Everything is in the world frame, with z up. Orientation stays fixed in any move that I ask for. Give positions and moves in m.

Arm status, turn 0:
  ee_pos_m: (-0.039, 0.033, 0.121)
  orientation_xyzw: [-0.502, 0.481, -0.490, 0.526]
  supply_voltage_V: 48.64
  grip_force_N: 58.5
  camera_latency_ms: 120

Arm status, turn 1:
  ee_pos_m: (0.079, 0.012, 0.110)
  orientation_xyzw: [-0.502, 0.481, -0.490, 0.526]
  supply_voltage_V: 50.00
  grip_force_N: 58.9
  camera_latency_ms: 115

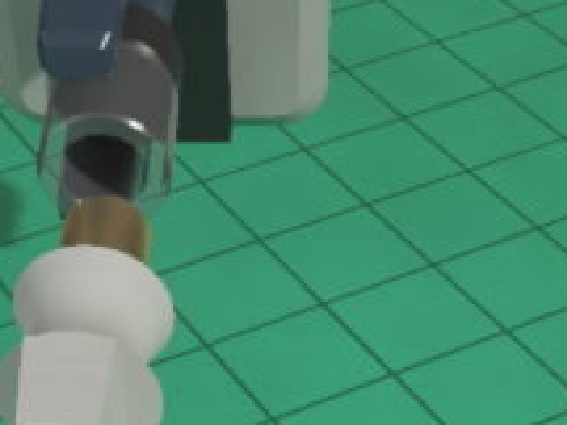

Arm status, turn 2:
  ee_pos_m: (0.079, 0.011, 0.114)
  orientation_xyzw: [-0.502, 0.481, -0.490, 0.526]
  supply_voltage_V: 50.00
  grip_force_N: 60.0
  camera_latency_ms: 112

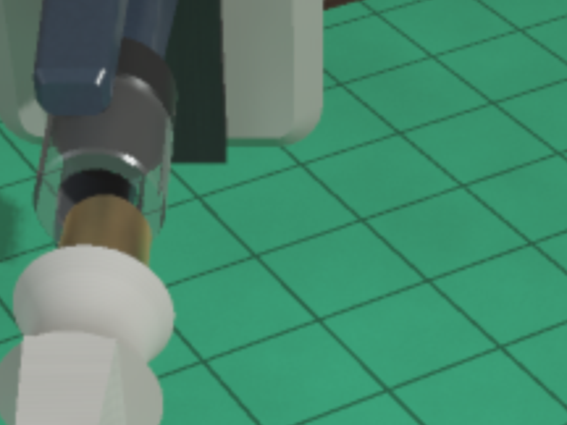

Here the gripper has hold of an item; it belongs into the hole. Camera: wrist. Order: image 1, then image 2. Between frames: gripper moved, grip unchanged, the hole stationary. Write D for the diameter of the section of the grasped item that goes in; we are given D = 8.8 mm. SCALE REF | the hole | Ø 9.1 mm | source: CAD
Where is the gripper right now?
(0.079, 0.011, 0.114)
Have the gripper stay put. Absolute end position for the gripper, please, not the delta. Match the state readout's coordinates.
(0.079, 0.011, 0.114)
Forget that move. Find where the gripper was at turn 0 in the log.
(-0.039, 0.033, 0.121)
